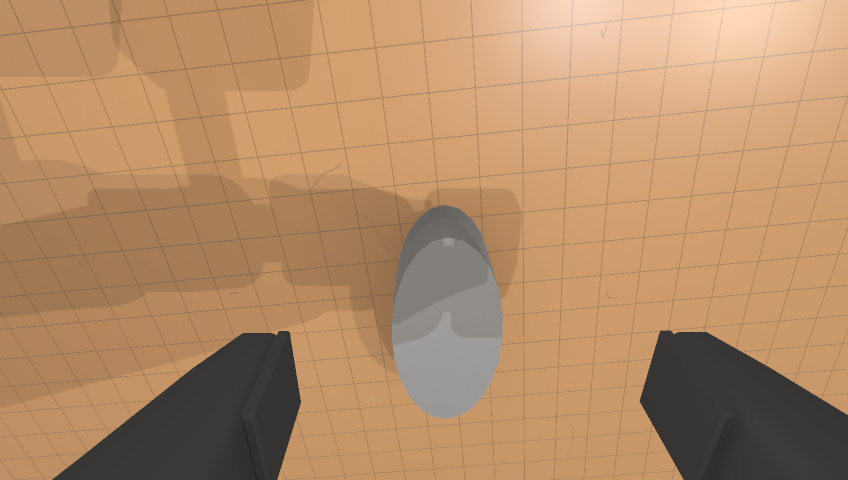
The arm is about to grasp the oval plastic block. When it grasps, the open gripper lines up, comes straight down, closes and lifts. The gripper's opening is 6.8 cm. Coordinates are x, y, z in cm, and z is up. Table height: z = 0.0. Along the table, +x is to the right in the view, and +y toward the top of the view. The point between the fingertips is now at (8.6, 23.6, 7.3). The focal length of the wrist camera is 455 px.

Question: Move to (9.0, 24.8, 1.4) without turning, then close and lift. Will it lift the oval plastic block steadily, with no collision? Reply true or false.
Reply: false

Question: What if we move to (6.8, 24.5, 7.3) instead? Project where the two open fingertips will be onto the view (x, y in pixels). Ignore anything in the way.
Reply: (192, 328) and (563, 327)

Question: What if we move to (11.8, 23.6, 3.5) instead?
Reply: (450, 267) and (703, 267)

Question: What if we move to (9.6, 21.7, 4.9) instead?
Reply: (365, 357) and (627, 356)
